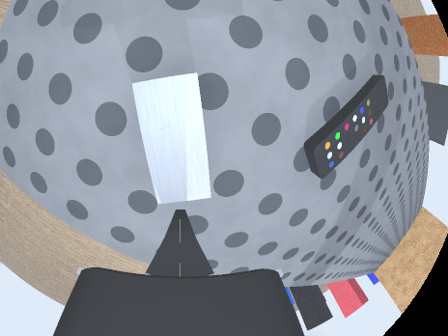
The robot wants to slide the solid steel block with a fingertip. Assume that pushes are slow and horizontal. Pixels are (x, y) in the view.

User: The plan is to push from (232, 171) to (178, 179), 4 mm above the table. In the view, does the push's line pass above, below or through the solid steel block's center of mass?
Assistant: Below it

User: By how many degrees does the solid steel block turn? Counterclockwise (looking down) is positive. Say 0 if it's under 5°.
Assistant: -30
